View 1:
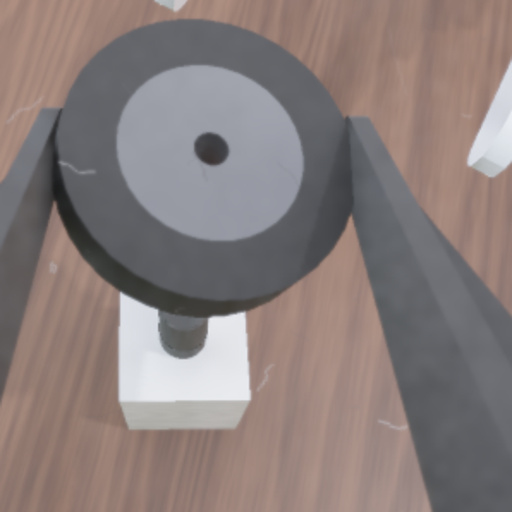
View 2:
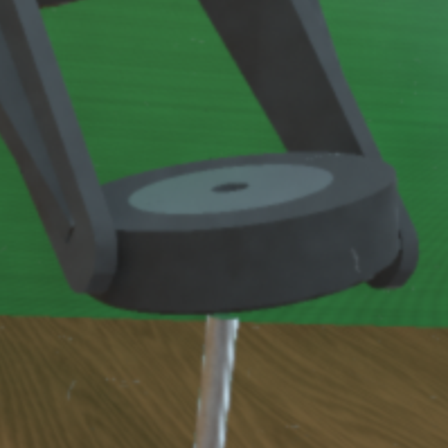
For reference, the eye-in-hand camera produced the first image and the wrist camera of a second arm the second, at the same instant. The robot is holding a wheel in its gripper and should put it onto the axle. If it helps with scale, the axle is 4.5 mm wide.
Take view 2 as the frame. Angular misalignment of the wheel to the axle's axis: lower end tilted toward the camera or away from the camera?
Away
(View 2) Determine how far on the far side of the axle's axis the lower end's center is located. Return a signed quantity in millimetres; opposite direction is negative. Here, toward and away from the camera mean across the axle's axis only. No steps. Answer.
-2.9
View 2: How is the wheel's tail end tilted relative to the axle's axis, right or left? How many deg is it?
Left, 11 deg
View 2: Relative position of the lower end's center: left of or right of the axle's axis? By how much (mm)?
Right, 1.3 mm
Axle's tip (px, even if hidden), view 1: (188, 215)
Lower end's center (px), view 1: (192, 177)
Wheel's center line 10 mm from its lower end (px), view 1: (209, 151)
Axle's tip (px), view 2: (222, 316)
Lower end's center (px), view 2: (237, 265)
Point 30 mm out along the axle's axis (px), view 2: (245, 101)
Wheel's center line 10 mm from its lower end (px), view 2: (230, 195)
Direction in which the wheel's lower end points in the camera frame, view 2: [0.12, 0.90, 0.41]
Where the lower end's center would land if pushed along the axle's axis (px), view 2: (231, 321)
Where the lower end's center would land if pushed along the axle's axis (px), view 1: (191, 197)
